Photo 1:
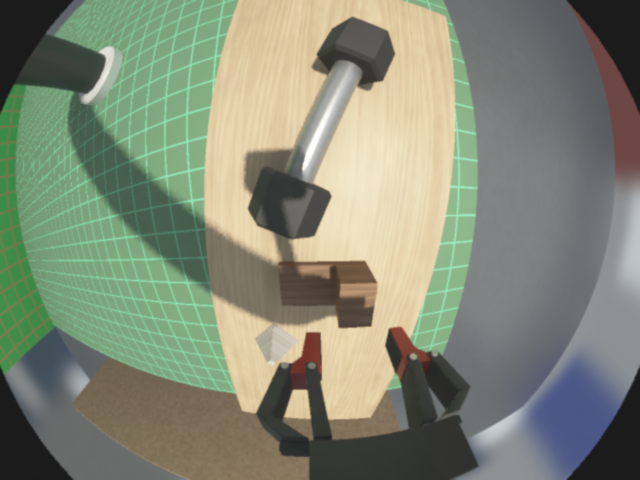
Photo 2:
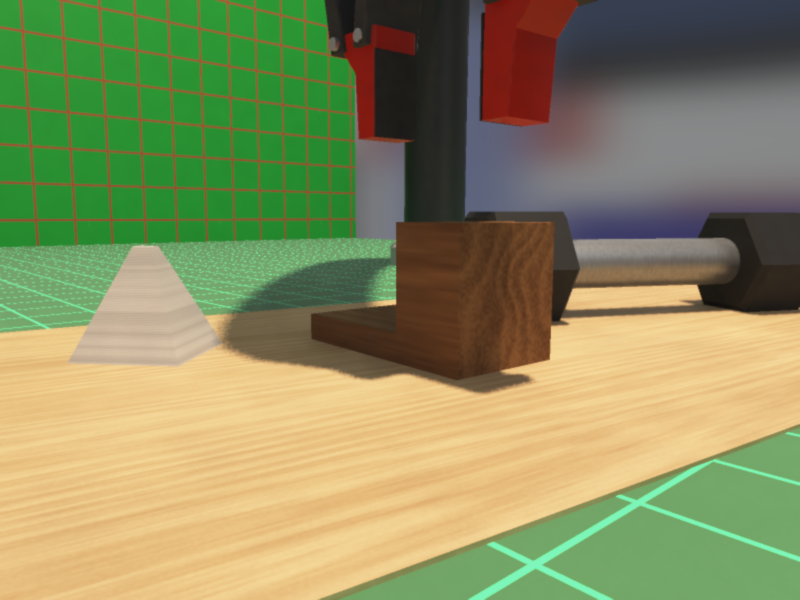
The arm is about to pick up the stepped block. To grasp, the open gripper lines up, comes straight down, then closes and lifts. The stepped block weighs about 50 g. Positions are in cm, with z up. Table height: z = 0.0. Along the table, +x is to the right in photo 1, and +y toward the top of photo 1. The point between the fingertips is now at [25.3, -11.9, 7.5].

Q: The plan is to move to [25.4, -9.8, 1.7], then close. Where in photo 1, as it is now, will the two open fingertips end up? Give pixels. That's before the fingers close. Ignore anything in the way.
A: [321, 278] and [373, 276]

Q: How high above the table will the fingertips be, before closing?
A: 1.7 cm

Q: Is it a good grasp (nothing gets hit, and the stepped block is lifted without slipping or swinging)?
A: Yes.
